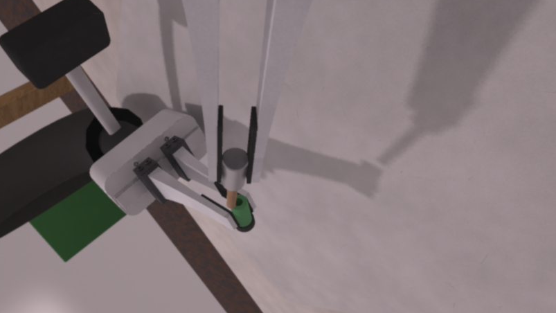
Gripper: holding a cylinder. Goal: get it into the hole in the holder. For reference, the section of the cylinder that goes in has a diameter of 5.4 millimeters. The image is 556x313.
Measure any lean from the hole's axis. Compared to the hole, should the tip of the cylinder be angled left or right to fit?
Right.

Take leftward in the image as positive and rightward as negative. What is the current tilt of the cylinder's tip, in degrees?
9°

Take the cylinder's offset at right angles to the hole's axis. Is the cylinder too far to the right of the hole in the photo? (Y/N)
N

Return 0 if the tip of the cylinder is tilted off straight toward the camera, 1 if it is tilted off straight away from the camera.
1

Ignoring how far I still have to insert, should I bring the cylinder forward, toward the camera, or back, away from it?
I should bring it back.

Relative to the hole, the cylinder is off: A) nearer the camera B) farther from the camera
A

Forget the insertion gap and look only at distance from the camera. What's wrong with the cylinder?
Too close to the camera.
